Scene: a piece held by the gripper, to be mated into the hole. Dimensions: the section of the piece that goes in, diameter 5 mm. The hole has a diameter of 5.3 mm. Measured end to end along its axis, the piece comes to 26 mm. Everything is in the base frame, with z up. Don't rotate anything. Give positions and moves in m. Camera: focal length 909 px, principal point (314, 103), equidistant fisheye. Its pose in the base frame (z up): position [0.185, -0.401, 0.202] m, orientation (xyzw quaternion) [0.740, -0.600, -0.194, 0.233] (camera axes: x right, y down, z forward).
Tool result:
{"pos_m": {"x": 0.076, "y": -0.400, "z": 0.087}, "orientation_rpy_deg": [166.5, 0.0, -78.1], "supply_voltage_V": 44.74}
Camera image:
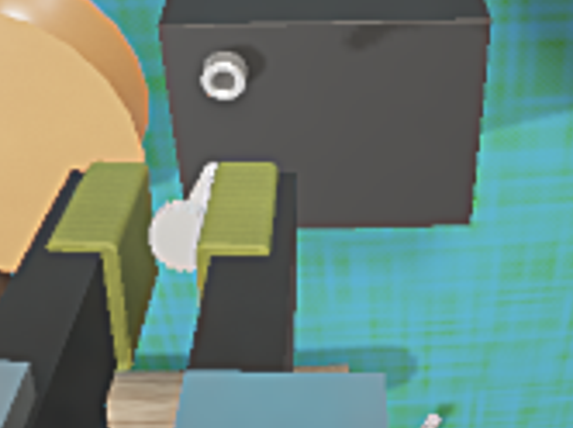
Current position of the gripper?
{"x": 0.076, "y": -0.400, "z": 0.087}
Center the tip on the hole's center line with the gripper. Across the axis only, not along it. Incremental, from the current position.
{"x": 0.004, "y": 0.001, "z": 0.000}
